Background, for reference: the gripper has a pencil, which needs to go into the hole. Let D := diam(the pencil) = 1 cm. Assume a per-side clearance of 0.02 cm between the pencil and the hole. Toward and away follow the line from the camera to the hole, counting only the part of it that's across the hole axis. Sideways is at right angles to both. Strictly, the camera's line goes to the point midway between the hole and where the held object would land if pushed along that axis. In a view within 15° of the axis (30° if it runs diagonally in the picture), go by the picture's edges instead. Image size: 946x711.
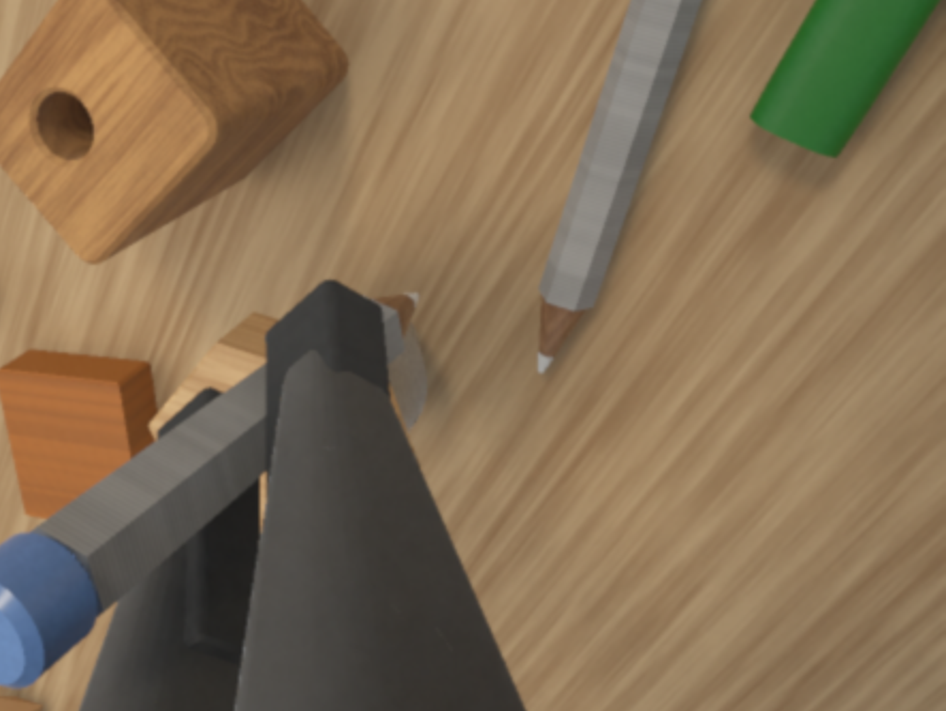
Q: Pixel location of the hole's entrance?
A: (62, 127)
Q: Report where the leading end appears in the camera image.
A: (415, 296)
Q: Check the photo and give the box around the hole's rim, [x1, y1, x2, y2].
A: [33, 92, 91, 161]
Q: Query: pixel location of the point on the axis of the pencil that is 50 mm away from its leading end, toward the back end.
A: (224, 447)
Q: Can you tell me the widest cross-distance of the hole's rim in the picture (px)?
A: 72 px
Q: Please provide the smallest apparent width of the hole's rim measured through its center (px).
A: 54 px
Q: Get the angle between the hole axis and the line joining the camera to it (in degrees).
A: 38°
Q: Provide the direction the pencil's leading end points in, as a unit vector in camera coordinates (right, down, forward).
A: [0.49, -0.39, 0.78]
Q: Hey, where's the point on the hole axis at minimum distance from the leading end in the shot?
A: (38, 136)
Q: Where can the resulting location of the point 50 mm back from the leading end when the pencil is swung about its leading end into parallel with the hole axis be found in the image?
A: (254, 470)
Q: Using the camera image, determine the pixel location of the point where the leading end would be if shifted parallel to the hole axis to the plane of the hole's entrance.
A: (429, 281)
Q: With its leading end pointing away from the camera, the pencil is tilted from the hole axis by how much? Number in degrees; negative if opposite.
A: -2
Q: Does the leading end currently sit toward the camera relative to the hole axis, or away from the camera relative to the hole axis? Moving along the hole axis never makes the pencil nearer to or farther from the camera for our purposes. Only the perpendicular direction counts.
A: Toward
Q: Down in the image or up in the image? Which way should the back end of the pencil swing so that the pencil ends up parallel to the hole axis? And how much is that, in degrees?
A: Down, 4°
